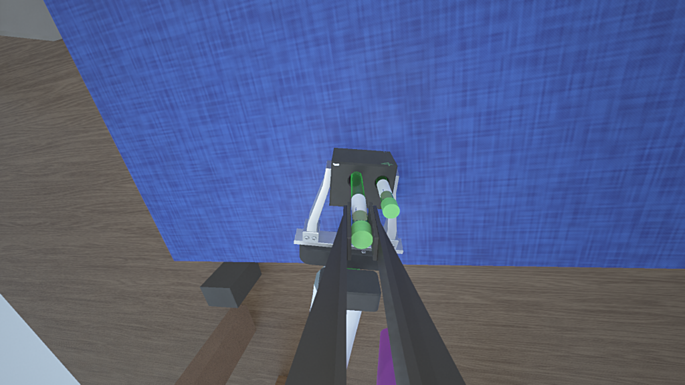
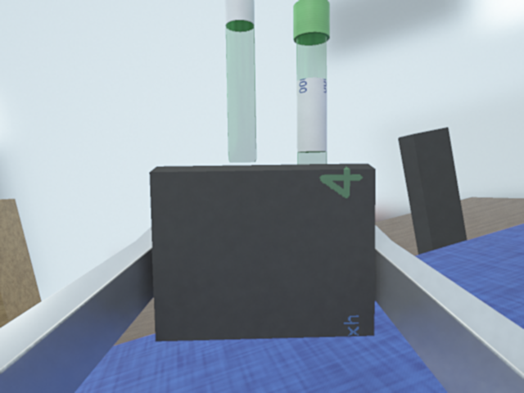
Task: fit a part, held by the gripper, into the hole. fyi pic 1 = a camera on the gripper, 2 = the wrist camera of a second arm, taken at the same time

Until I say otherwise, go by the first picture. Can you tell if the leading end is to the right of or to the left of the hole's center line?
Right
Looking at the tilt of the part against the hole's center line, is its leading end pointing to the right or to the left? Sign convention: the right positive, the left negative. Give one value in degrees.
0
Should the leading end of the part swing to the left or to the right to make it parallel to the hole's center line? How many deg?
0°
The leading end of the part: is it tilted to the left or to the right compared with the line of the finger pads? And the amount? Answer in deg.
0°
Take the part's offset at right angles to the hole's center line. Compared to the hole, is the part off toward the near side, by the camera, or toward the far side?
Toward the near side, 5 mm.
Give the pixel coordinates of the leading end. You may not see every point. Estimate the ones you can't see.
[356, 176]
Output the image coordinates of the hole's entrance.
[355, 180]
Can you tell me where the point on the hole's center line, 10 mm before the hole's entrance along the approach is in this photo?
[355, 185]
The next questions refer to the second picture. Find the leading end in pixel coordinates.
[242, 162]
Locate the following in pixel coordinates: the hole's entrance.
[240, 166]
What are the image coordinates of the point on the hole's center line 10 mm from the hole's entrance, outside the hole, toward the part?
[239, 134]
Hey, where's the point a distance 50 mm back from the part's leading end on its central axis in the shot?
[239, 3]
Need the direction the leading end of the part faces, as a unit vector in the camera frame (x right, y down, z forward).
[0.01, 1.00, 0.07]
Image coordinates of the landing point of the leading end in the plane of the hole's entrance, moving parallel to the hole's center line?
[242, 167]
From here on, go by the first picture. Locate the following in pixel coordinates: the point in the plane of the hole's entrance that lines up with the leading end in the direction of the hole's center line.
[356, 175]
